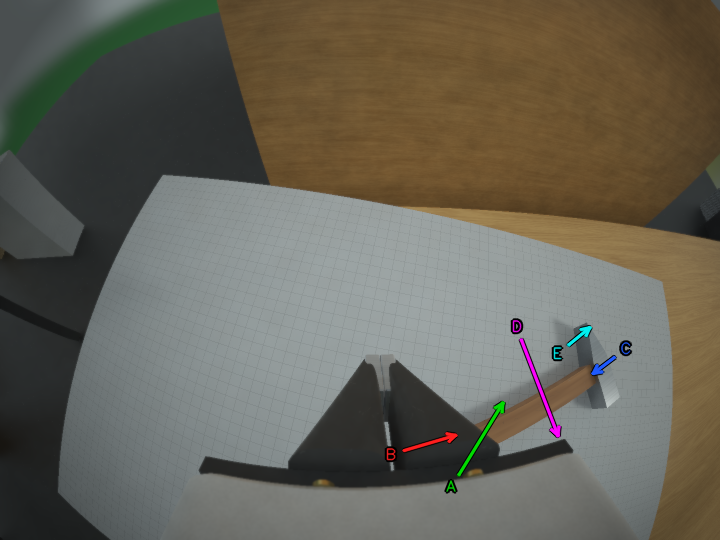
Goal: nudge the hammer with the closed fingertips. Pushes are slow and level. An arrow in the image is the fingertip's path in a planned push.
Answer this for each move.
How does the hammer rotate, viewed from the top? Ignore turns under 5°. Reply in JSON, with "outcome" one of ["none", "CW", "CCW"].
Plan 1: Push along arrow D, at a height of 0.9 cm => {"outcome": "CCW"}
